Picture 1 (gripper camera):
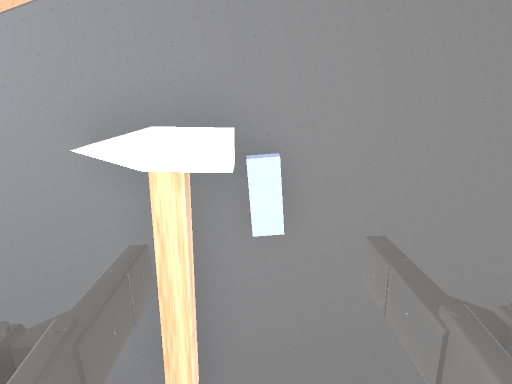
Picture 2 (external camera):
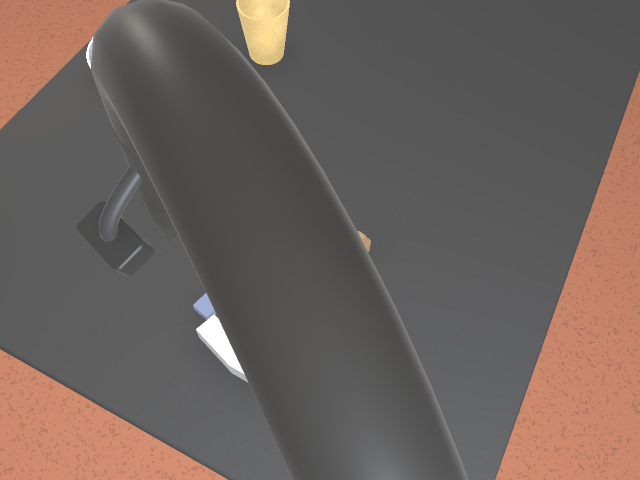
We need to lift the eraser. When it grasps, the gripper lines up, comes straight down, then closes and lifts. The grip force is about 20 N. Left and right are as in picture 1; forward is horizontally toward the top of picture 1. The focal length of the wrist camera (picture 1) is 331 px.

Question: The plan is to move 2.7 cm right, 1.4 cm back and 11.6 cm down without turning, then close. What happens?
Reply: It's held firmly, and lifts cleanly.

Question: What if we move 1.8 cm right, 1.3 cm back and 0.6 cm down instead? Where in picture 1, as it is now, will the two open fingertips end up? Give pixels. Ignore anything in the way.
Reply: (199, 288) and (397, 280)

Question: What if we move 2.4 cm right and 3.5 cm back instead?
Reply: (215, 339) and (411, 331)

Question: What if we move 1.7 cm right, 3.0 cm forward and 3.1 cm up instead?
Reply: (172, 229) and (470, 218)

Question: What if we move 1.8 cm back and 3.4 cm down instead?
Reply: (174, 264) and (339, 258)

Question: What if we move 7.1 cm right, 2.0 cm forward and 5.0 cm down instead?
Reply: (309, 184) and (469, 178)

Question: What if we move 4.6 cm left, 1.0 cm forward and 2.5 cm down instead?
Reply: (65, 222) and (249, 215)

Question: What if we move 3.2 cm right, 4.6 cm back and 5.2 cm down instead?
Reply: (239, 292) and (382, 286)
